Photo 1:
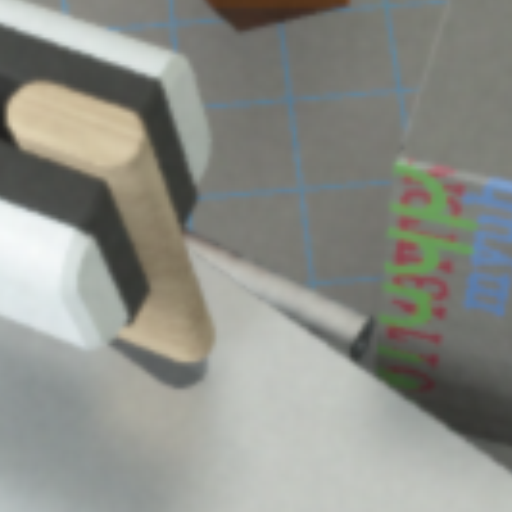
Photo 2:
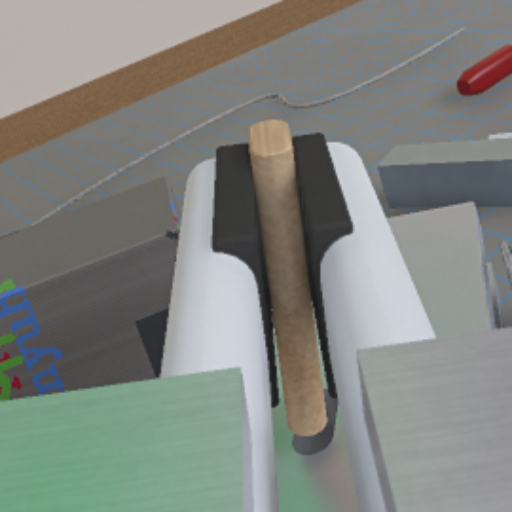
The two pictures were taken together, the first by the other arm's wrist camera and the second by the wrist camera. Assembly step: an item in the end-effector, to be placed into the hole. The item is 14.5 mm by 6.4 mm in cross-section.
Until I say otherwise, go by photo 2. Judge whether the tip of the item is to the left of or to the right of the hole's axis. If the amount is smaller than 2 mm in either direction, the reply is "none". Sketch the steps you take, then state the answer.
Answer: Tip at (305, 405), hole at (316, 420)
Gap along the axis ≈ 2.9 mm
Pushed straight in, it lands at (310, 420)
Its miss has a component of 5.7 px to the left
Scale that way ≈ 6.06 px/mm
Offset = 5.7 / 6.06 = 0.9 mm
Answer: none

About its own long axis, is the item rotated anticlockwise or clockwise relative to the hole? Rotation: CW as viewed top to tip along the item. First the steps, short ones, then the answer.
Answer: Across its tip, its midline runs from (286, 408) to (324, 402)
Matched to the hole, that would run from (286, 404) to (324, 405)
So it's rolled about 14° anticlockwise
Answer: Anticlockwise

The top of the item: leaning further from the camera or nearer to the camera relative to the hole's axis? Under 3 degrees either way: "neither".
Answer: Nearer

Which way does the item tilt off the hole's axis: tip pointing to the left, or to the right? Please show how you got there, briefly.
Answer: Tip at (305, 405)
30 mm back along its center line: (283, 241)
If it were straight, that would be at (250, 245)
The difference has a component of 32.1 px to the right
At about 6.35 px/mm, that's 32.1 / 6.35 = 5.1 mm
Its top leans asin(5.1 / 30) = 10° that way, so its tip points to the left
Answer: Left

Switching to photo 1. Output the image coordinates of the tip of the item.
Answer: (160, 327)

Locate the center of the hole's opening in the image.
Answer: (154, 345)

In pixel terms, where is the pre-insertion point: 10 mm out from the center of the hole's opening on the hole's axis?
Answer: (150, 299)

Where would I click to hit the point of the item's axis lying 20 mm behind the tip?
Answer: (129, 252)

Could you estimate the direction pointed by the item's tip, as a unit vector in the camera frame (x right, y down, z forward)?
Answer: [0.16, 0.32, 0.93]

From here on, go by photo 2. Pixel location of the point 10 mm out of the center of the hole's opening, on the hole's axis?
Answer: (298, 368)

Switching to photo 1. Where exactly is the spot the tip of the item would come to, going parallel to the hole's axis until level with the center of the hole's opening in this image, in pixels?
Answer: (161, 340)

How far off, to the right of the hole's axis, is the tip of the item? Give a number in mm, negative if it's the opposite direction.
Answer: 0.9

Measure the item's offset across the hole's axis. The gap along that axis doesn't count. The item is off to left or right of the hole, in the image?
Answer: Right
